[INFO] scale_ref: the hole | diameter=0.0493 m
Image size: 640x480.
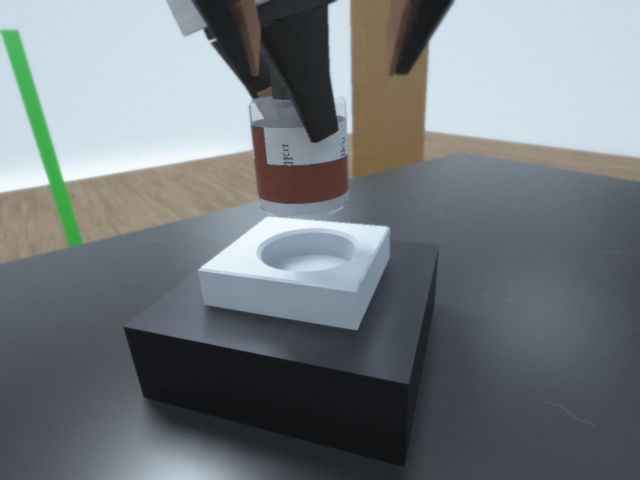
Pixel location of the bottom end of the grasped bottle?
x=304, y=204
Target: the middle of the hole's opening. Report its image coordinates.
x=308, y=247
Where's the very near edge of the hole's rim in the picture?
x=309, y=269
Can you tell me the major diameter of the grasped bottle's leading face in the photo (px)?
80
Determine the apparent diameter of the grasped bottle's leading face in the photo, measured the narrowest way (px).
26
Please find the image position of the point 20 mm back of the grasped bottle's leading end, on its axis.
x=301, y=163
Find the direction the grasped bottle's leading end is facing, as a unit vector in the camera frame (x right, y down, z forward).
[0.05, 0.92, 0.40]
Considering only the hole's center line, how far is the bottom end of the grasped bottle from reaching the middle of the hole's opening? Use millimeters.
24 mm
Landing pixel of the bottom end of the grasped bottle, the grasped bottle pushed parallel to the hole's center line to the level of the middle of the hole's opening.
x=307, y=249
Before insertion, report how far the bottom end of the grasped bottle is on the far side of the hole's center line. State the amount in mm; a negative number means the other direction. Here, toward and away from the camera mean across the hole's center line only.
-3
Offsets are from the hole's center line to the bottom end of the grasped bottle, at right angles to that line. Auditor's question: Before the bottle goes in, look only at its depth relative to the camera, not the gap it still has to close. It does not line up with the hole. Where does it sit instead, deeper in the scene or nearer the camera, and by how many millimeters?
Nearer the camera, 3 mm
